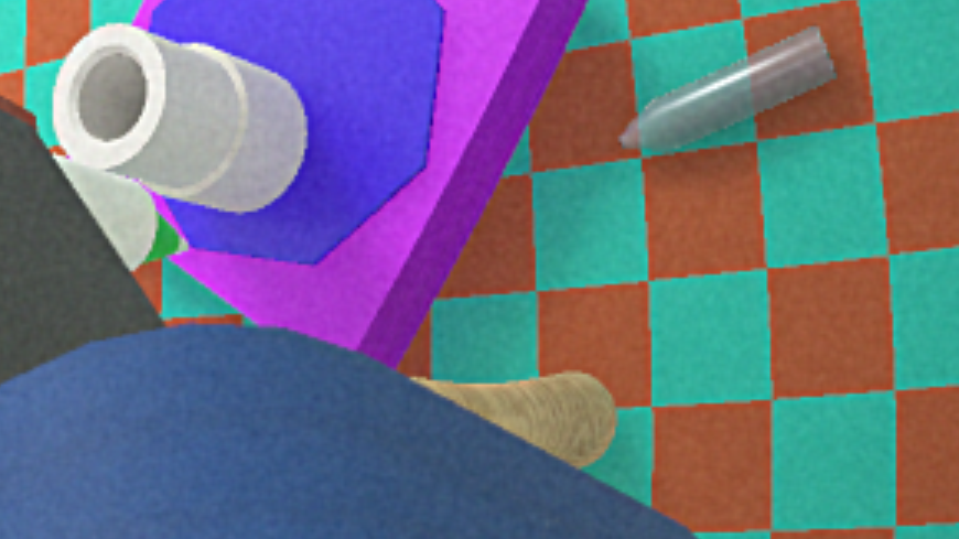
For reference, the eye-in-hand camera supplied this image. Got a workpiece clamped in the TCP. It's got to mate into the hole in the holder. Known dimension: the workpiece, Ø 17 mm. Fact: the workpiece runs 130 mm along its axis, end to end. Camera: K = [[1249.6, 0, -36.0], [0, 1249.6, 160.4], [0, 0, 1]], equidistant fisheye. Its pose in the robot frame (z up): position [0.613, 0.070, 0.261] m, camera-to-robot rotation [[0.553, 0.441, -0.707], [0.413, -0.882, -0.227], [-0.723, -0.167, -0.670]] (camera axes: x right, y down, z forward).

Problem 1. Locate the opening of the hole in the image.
[107, 95]
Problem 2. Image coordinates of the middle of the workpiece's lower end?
[184, 246]
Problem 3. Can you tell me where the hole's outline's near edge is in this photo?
[140, 102]
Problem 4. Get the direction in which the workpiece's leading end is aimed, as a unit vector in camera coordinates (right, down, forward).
[0.69, 0.21, 0.69]
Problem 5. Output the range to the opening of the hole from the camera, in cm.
25.2 cm
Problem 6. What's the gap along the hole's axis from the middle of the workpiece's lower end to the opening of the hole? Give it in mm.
6.5 mm
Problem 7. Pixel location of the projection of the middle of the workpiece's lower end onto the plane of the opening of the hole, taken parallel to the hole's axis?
[205, 250]
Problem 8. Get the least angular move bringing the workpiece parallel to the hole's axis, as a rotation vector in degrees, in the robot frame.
[3, -1, 0]
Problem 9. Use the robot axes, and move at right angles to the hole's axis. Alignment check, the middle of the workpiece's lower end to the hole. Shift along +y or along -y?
+y
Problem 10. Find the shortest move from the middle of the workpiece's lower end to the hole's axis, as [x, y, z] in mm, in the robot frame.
[-38.6, 14.3, 0.0]
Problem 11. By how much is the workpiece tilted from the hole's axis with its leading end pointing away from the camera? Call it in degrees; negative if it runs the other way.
1.6
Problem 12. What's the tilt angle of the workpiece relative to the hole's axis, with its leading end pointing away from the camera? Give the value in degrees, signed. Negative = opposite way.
1.6
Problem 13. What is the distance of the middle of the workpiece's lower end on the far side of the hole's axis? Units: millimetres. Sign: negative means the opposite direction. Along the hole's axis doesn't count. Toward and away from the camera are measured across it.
-33.4
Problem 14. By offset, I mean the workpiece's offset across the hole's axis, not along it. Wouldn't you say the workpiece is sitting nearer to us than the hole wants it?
Yes
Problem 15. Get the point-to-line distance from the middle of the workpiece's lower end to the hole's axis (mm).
41.1
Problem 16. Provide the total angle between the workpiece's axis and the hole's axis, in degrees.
3.1
